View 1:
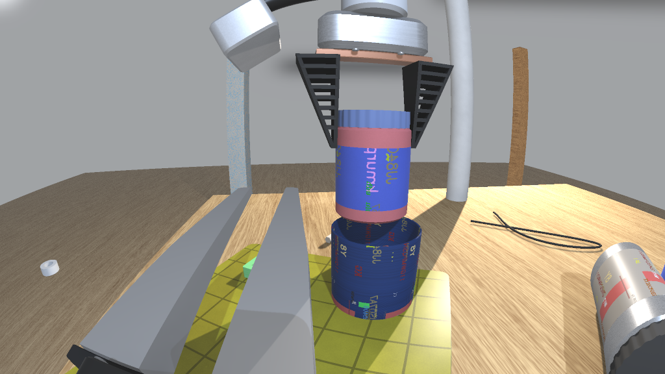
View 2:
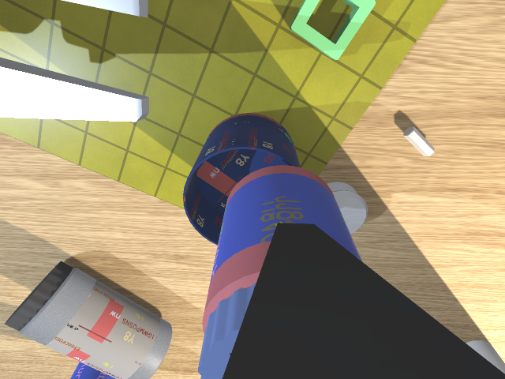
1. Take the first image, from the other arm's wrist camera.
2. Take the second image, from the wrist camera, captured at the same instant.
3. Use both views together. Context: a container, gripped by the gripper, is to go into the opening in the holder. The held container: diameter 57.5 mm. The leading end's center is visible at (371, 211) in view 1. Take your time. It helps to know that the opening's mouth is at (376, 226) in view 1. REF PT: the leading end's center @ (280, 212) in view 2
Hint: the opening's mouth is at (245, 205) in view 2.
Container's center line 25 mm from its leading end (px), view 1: (372, 181)
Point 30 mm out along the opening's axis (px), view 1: (378, 188)
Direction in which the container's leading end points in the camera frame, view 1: [-0.01, 0.97, 0.24]
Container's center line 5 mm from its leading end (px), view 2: (280, 218)
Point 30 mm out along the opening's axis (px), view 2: (241, 242)
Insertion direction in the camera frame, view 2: [0.03, -0.51, 0.86]
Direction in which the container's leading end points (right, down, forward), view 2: [0.03, -0.51, 0.86]
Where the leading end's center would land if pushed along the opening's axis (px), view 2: (279, 206)
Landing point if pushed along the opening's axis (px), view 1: (370, 218)
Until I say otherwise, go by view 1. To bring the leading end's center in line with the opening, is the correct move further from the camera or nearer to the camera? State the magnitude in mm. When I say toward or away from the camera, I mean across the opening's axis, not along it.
18 mm nearer
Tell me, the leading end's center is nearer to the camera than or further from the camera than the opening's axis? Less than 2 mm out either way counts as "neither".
Further
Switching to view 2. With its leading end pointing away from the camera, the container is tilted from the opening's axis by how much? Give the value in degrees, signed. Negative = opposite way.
0.0
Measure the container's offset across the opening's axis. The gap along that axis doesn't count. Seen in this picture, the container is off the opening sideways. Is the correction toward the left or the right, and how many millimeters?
Toward the left, 19 mm
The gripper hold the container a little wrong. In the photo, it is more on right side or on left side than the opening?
Right side
